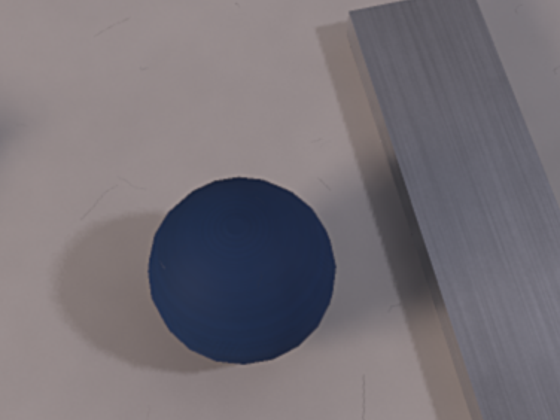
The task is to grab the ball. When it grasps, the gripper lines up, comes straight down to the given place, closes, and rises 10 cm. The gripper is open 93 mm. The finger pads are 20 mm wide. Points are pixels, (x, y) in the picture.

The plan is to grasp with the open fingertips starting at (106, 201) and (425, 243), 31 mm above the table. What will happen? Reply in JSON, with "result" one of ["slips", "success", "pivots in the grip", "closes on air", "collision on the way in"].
{"result": "success"}
